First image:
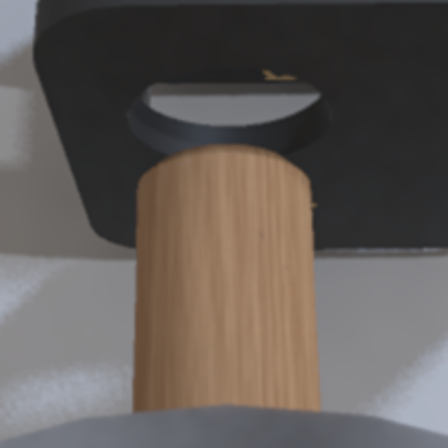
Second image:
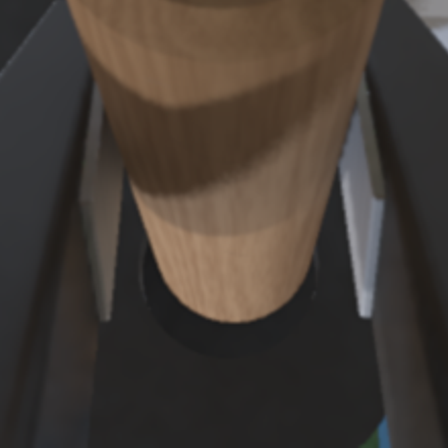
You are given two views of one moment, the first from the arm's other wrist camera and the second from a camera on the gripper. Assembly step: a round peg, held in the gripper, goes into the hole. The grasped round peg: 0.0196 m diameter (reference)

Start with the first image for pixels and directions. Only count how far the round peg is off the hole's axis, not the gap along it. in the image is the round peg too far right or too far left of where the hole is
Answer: too far left
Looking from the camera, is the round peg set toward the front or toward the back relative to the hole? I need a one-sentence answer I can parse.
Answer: It is set toward the back.
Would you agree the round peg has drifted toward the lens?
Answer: No
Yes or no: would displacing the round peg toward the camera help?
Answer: Yes
